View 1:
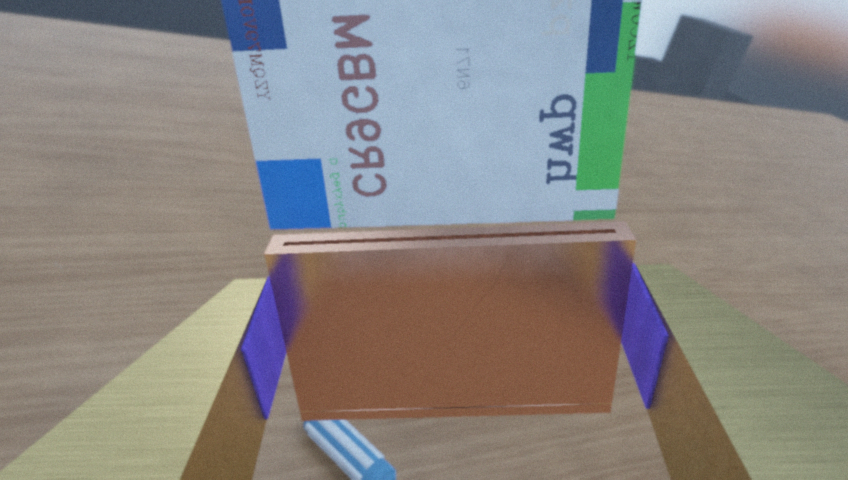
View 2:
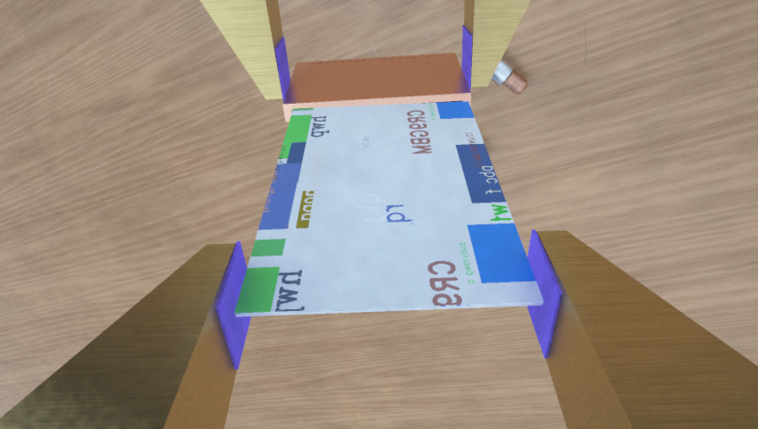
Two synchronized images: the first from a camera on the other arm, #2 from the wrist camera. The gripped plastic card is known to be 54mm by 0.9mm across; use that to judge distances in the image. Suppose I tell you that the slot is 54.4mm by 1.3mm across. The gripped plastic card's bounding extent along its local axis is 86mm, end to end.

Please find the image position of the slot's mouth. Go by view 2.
(377, 107)

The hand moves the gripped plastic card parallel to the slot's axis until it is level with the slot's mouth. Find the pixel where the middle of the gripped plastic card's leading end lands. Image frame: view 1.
(440, 244)

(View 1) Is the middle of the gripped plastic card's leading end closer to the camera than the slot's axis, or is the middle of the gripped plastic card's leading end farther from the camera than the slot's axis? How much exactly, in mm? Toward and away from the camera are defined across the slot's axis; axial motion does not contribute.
2.2 mm closer

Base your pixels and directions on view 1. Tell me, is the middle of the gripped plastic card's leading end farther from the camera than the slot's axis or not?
no

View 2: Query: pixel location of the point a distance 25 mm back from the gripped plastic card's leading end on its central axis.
(382, 144)

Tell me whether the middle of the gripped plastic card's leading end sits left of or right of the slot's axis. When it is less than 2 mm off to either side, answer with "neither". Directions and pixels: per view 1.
neither

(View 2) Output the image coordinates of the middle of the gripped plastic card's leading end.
(380, 105)

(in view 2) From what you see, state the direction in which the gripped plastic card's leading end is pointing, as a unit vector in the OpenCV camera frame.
[-0.01, -0.58, 0.81]

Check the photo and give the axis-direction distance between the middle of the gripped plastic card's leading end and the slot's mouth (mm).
3.8

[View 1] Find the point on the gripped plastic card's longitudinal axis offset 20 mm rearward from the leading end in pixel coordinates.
(433, 98)

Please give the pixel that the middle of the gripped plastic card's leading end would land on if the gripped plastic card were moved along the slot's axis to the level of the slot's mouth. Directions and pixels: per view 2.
(380, 101)

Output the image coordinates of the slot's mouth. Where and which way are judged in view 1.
(447, 237)

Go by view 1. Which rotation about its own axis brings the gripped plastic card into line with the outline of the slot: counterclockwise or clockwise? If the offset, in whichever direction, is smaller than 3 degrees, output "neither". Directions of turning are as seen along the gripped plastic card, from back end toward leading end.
neither

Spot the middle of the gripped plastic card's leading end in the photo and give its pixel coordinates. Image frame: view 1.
(439, 223)

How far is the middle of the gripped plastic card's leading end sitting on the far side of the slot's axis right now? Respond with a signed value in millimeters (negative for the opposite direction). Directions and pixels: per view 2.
-2.2

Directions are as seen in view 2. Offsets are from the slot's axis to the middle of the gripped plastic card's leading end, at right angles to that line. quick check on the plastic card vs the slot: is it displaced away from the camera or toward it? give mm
toward the camera, 2.2 mm
